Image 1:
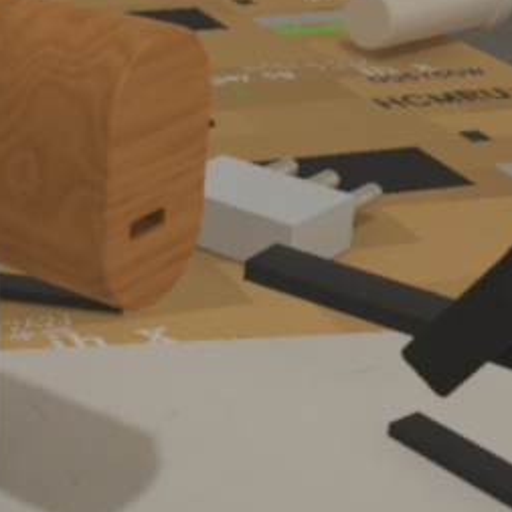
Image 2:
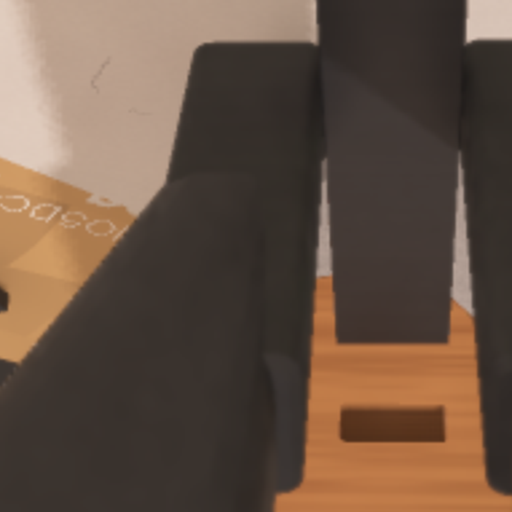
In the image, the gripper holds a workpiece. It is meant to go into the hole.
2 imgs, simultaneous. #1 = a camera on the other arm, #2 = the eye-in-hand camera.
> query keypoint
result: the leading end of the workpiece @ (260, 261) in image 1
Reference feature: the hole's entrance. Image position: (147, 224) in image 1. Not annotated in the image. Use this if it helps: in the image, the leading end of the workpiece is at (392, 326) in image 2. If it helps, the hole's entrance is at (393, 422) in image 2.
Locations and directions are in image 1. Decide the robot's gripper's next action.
It's lined up and straight, so slide it straight in.
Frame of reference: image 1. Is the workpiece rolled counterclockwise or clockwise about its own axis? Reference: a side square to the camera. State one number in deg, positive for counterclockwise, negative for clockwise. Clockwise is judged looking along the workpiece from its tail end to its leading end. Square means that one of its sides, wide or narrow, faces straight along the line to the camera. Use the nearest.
27
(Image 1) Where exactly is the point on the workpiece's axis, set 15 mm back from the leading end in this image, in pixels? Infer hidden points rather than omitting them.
(366, 295)
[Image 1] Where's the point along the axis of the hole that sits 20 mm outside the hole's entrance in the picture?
(276, 266)
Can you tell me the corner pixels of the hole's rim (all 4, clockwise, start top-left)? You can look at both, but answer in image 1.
(130, 223), (165, 205), (164, 226), (129, 244)
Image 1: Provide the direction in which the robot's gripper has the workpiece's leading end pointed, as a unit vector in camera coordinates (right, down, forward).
[-0.76, -0.25, 0.60]
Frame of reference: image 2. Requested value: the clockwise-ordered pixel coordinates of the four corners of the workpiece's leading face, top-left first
(336, 308), (448, 308), (449, 344), (336, 344)
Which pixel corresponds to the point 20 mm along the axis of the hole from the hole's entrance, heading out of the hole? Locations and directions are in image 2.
(392, 311)
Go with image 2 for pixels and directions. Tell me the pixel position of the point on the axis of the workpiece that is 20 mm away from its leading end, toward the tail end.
(392, 187)
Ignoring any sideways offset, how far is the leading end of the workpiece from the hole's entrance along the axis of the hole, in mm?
17.6 mm
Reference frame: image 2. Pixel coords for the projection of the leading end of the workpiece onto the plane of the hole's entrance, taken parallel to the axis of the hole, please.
(393, 423)
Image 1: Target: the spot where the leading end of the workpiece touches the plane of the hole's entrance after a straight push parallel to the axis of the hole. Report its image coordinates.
(147, 224)
